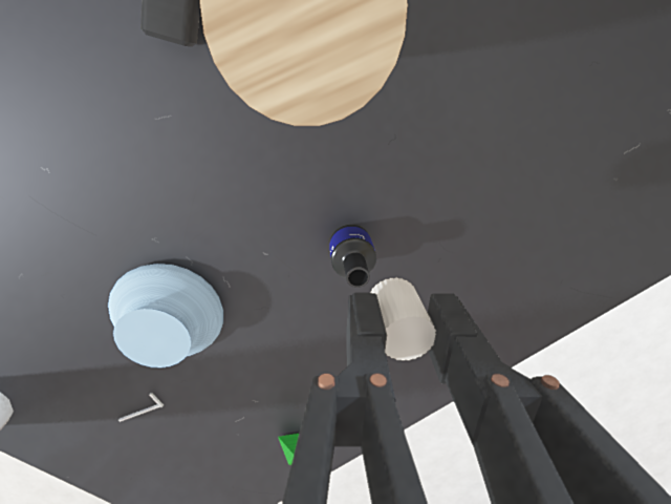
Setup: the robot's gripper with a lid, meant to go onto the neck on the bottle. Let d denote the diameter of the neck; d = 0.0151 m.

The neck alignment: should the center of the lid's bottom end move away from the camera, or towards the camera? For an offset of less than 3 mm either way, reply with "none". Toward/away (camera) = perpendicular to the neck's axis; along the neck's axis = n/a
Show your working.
Leading end at (392, 298), neck at (358, 277)
Gap along the axis ≈ 58.2 mm
Pushed straight on, it lands at (372, 242)
Its miss has a component of 29.6 px towards the camera
Scale that way ≈ 1.42 px/mm
Offset = 29.6 / 1.42 = 20.8 mm
Answer: away
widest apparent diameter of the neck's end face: 24 px
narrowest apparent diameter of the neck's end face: 20 px
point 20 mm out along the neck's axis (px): (362, 295)
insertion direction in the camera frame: [-0.04, -0.45, 0.89]
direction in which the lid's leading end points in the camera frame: [-0.07, -0.46, 0.89]
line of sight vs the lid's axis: 38 degrees
